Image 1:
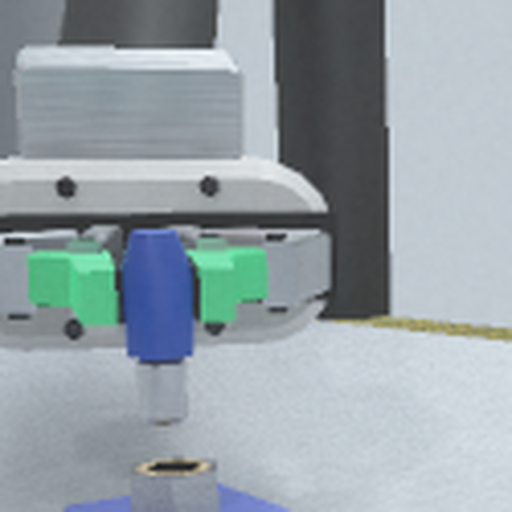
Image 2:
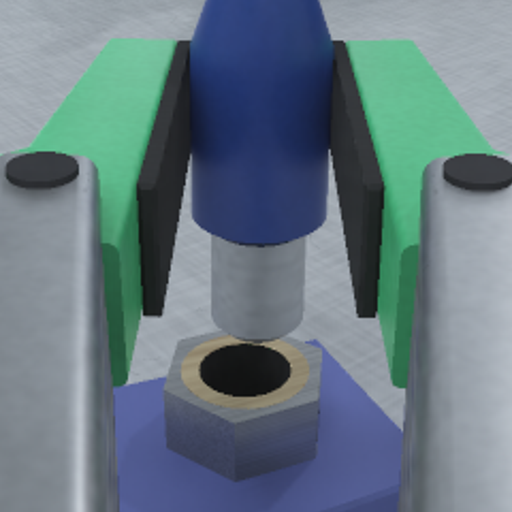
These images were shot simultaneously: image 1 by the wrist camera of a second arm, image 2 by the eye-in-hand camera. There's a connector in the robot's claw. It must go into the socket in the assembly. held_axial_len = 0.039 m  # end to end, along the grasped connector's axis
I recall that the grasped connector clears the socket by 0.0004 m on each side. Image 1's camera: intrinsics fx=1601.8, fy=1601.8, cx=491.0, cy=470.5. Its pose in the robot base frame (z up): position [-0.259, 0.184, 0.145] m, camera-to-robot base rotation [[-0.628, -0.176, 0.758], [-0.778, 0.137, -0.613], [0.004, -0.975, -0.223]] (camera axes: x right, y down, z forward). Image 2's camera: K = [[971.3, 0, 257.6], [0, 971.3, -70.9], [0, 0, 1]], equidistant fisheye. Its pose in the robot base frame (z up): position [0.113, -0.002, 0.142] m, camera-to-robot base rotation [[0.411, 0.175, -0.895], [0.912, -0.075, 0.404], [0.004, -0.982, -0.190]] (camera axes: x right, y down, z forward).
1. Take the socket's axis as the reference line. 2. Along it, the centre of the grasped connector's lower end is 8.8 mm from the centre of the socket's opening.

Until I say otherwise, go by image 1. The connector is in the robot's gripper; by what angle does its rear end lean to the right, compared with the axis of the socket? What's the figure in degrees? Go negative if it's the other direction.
-1
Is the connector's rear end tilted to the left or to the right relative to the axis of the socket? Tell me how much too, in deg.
1 degree left
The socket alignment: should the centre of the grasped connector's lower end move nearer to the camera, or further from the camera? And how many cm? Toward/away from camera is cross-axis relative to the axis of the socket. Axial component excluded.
0.4 cm nearer
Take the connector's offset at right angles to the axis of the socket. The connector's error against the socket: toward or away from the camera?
Away
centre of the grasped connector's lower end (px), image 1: (164, 421)
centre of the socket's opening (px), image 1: (174, 467)
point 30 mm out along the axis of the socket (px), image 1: (168, 320)
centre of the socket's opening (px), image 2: (245, 369)
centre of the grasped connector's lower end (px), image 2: (257, 325)
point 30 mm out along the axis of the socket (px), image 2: (244, 133)
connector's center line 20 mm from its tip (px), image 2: (260, 157)
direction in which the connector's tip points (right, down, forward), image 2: [-0.01, 0.98, 0.18]
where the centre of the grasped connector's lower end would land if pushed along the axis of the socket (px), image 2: (256, 388)
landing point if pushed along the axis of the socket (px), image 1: (166, 463)
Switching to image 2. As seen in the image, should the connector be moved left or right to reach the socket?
Left
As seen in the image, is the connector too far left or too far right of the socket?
Too far right
